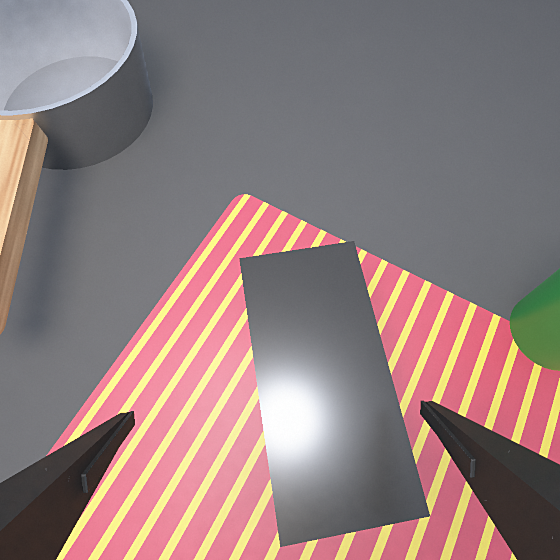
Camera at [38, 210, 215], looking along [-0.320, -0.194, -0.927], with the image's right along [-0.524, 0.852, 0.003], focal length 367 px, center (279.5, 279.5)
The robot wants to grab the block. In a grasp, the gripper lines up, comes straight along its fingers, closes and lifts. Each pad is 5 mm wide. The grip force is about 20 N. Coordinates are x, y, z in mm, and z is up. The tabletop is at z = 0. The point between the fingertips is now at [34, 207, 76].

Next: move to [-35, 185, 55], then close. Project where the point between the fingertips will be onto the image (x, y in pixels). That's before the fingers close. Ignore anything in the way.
[314, 257]

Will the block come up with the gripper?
No.

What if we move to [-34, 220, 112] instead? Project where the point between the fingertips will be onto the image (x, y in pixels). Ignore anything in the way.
[425, 234]

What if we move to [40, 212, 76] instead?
[279, 435]
